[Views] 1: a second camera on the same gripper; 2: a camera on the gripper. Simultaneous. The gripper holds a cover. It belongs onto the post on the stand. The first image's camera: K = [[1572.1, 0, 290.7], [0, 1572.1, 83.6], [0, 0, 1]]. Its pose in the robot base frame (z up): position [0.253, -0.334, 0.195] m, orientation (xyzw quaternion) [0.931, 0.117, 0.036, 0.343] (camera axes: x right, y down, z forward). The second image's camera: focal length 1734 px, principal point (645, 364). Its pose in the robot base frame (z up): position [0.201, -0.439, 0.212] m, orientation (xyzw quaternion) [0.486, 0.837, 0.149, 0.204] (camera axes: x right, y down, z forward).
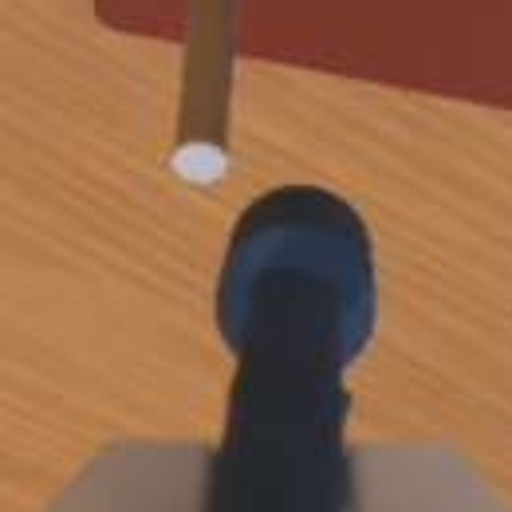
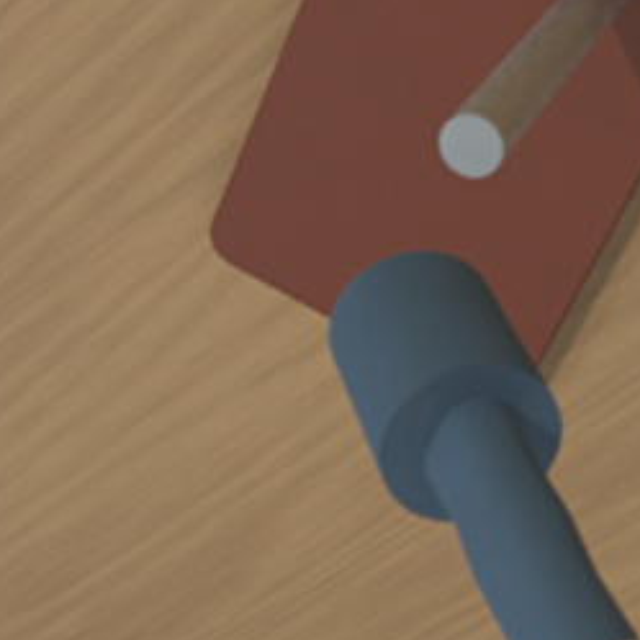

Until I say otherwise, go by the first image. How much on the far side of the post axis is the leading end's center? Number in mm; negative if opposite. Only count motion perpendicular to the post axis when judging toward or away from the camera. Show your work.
The first image: leading end at (299, 254), post at (199, 162)
The second image: leading end at (412, 324), post at (471, 146)
Let g be the gap along the axis, d the offset away from the first image's camera, and s the offset to the right in the first image
s ≈ 11.3 mm
In the first image it looks 8.6 mm out along the axis: 0.69 g + 0.73 d - 0.03 s = 8.6
In the second image it looks 6.1 mm across the axis (right is positive): -0.92 d + 0.4 s = 6.1
Solving: g = 14.8 mm, d = -1.7 mm
Final answer: -1.7
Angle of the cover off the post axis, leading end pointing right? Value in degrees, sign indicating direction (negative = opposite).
2
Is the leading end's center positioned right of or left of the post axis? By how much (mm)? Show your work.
Leading end at (299, 254), post at (199, 162)
Gap along the axis ≈ 14.9 mm
Pushed straight on, it lands at (301, 156)
Its miss has a component of 101.1 px right
Scale that way ≈ 8.97 px/mm
Offset = 101.1 / 8.97 = 11.3 mm
Final answer: right, 11.3 mm
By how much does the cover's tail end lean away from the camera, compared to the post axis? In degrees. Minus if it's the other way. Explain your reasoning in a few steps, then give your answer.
If it were straight, the cover would be seen about 47° from end-on
It's seen about 14° from end-on
Its tail end leans 47 - 14 = 33° closer to the camera, so its leading end points farther from the camera
Final answer: -33
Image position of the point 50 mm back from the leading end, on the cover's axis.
(285, 422)
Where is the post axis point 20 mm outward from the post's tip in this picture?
(188, 297)
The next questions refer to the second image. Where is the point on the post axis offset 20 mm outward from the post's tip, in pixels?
(401, 228)
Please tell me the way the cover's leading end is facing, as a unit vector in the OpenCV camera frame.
[-0.35, -0.52, 0.78]
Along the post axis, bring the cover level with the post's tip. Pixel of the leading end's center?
(461, 257)
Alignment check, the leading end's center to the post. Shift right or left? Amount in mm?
right, 1.5 mm
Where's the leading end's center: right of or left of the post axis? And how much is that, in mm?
left, 1.5 mm
